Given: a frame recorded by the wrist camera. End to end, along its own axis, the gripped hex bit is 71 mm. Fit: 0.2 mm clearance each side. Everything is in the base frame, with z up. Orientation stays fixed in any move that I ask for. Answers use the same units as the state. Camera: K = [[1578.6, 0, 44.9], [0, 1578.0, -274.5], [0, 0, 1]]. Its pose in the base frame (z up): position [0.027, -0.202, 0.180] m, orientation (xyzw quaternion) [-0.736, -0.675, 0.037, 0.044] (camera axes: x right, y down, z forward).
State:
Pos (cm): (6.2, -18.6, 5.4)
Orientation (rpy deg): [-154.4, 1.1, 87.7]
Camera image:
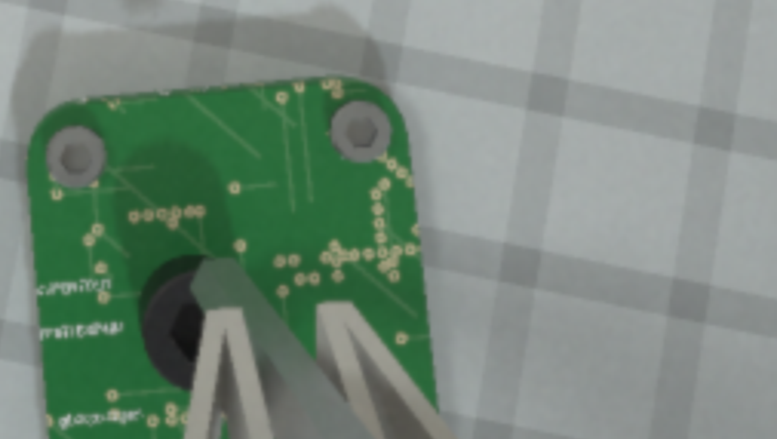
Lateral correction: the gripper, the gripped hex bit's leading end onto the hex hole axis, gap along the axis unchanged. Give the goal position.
(6.8, -18.8, 5.4)
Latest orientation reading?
[-154.4, 1.1, 87.7]
